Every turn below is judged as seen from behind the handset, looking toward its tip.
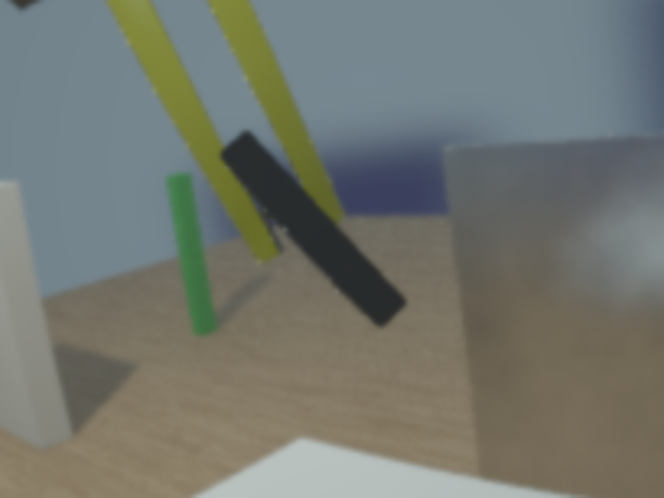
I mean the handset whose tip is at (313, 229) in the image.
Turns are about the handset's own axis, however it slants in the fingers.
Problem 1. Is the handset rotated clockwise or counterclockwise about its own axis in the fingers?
Clockwise
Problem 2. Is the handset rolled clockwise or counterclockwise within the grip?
Clockwise
